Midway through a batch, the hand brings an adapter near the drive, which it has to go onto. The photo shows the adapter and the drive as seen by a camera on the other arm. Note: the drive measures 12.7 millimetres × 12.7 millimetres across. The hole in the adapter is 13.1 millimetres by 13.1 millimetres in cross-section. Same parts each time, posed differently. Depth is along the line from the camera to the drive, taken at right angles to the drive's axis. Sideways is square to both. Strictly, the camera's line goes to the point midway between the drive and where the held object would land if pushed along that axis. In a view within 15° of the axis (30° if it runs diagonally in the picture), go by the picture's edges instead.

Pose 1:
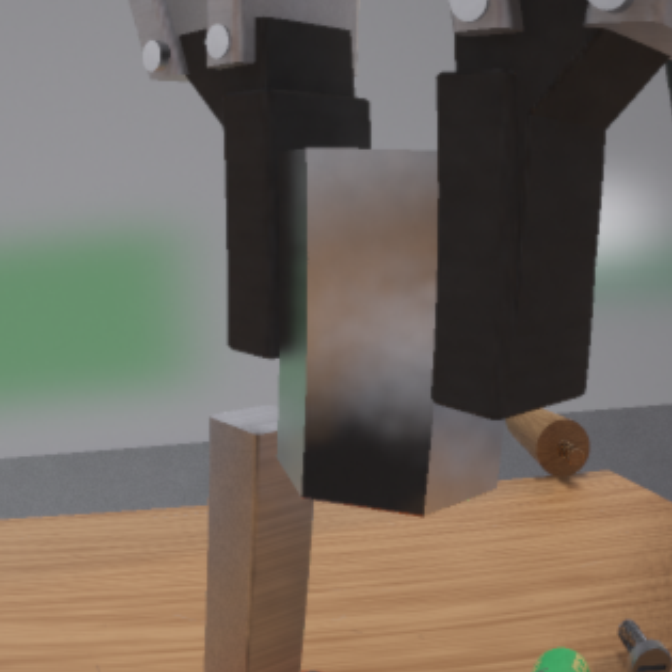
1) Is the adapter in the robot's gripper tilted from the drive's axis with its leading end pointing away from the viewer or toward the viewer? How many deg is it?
0 deg
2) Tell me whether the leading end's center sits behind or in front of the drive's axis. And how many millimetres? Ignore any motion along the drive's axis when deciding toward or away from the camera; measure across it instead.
24.2 mm in front
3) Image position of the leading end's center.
(384,474)

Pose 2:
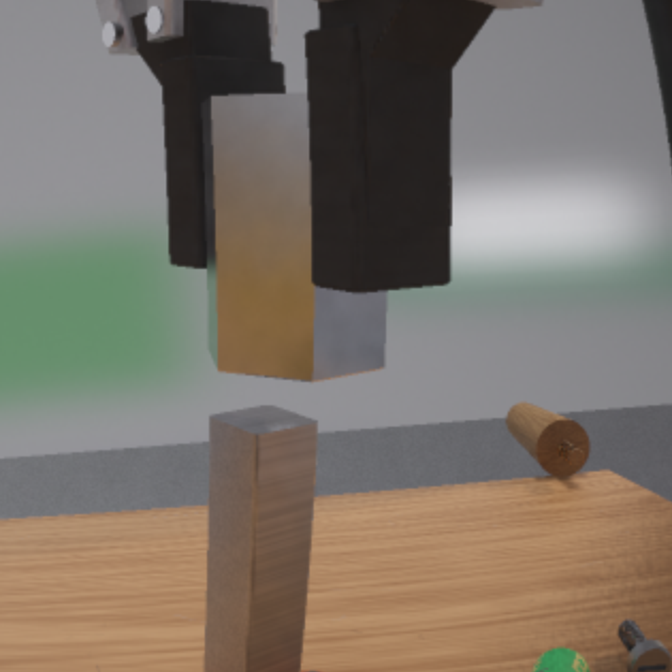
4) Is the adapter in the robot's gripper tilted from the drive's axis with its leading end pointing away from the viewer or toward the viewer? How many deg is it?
1 deg away
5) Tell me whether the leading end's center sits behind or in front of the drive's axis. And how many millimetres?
3.2 mm behind
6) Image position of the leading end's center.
(293,359)

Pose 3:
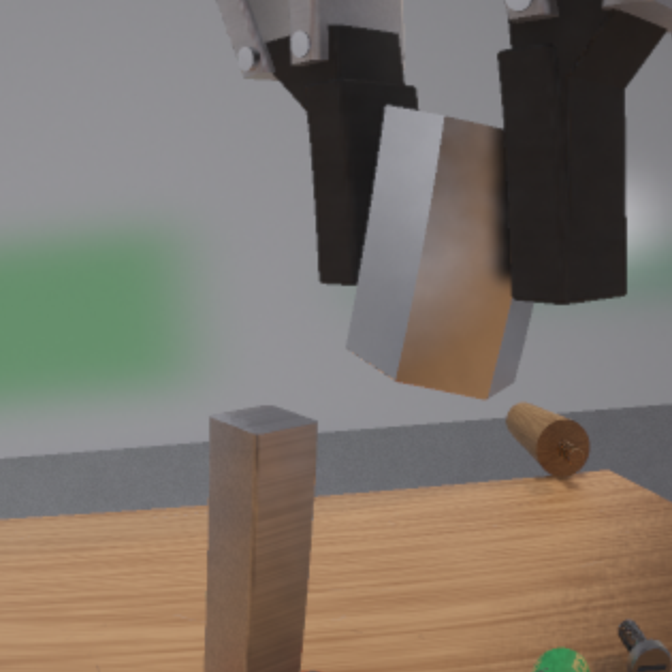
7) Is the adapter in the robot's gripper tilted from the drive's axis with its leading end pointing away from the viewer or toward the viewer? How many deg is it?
5 deg away
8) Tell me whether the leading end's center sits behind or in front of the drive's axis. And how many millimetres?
12.4 mm behind
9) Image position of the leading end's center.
(431,366)

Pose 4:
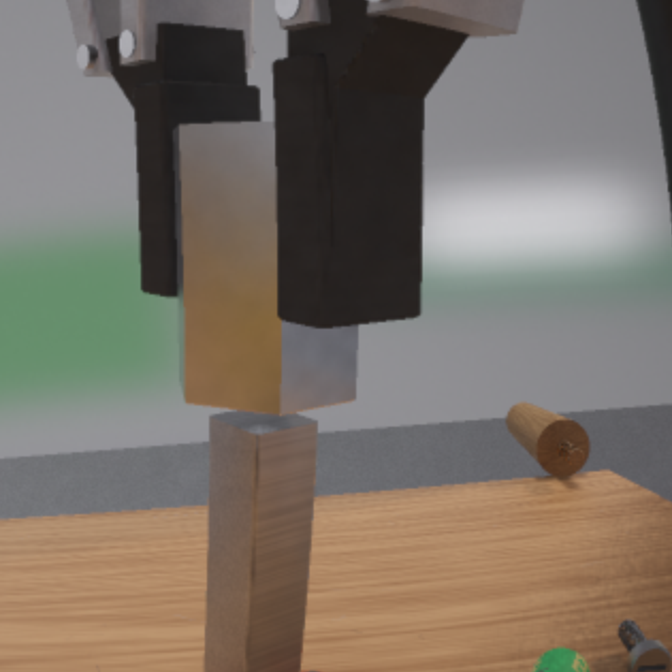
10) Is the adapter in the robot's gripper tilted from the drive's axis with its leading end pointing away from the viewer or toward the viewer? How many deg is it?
0 deg
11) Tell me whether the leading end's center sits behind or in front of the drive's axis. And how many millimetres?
0.0 mm
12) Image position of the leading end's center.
(264,390)

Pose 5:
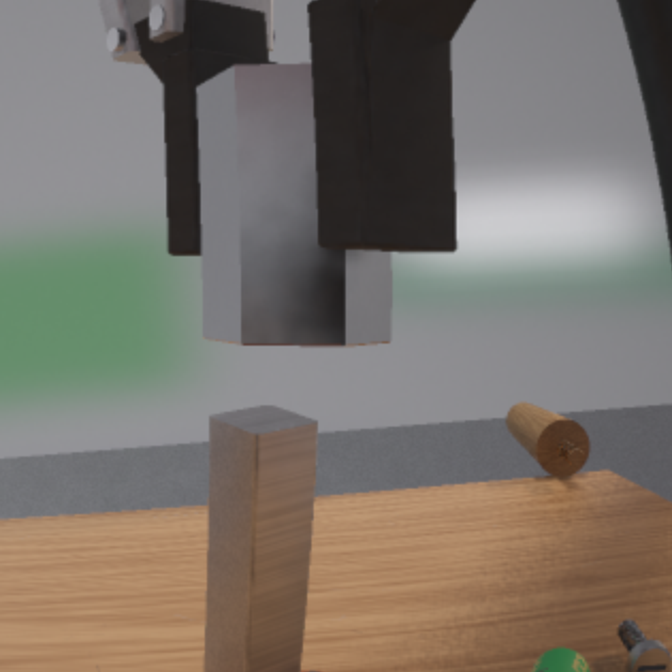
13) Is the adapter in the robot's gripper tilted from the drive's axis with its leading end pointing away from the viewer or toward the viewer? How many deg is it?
7 deg toward
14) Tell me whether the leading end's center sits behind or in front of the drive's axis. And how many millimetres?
2.0 mm behind
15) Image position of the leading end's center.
(296,340)

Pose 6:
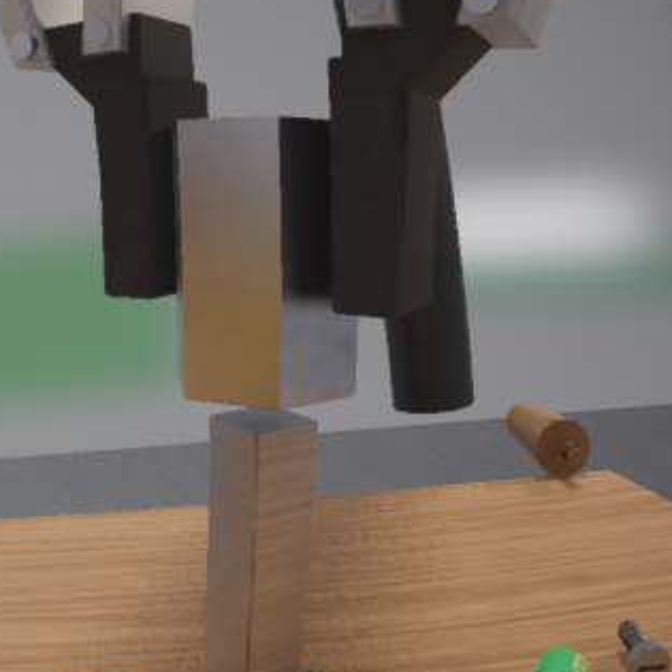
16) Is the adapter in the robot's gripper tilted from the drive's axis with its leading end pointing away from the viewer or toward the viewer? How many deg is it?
0 deg
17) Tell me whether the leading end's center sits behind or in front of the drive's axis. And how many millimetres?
0.1 mm in front
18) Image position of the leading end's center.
(263,386)

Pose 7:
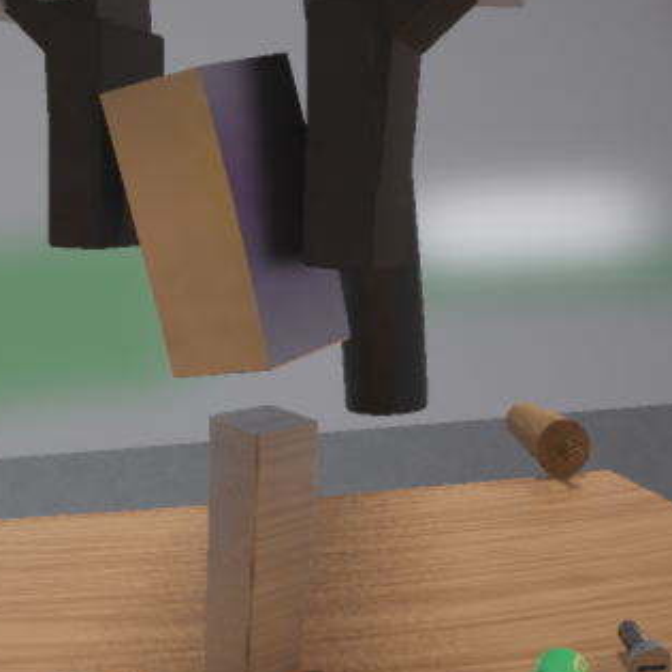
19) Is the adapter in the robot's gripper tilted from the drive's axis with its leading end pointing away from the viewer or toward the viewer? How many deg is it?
4 deg away
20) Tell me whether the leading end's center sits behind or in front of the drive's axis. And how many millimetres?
5.2 mm in front
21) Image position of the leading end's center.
(255,346)

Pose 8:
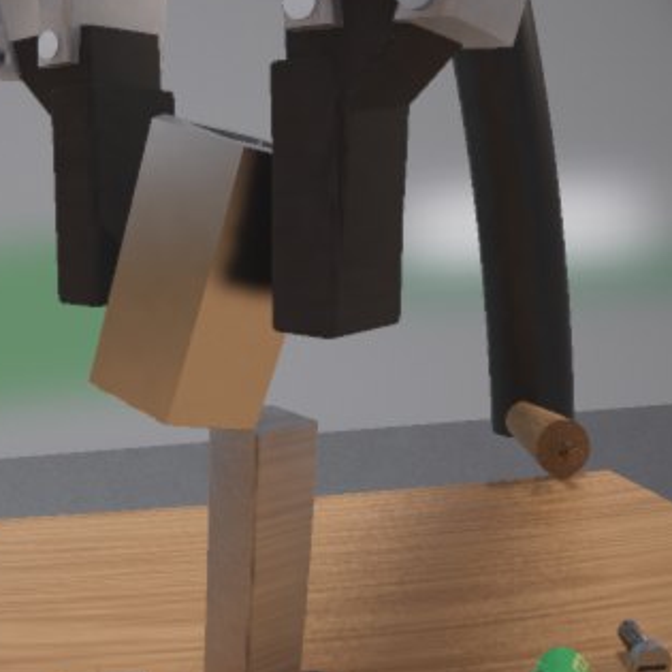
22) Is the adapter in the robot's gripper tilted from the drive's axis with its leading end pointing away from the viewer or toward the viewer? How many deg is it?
7 deg away
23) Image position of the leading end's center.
(176,390)
